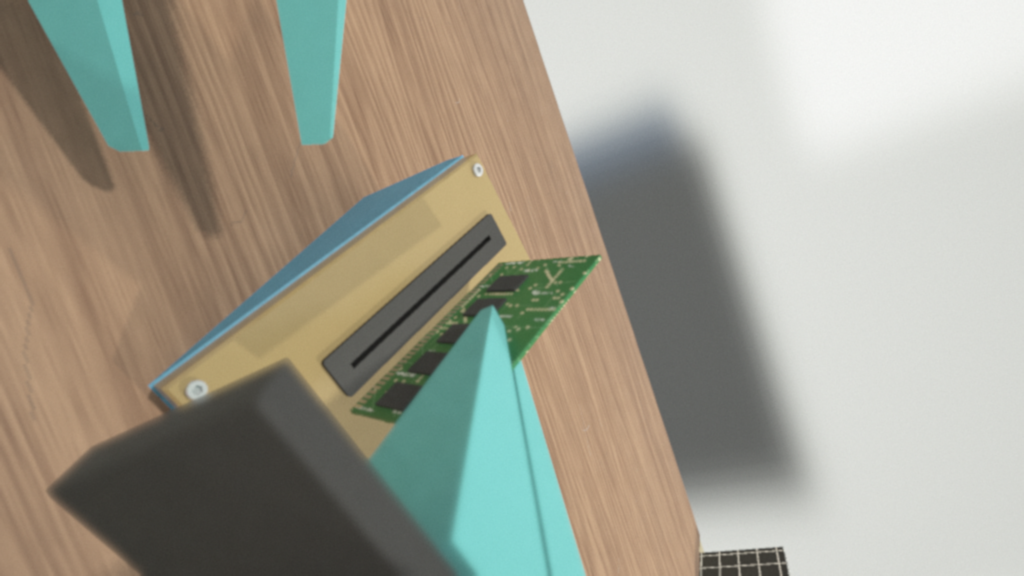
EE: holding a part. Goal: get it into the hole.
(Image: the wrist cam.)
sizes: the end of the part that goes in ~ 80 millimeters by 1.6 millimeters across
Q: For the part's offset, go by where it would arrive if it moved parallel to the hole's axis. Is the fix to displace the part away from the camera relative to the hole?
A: Yes

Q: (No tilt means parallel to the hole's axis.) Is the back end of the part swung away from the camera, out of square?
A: Yes

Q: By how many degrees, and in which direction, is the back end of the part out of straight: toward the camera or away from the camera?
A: 2.1°, away from the camera

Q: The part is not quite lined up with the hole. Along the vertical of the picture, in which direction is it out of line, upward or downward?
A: Downward
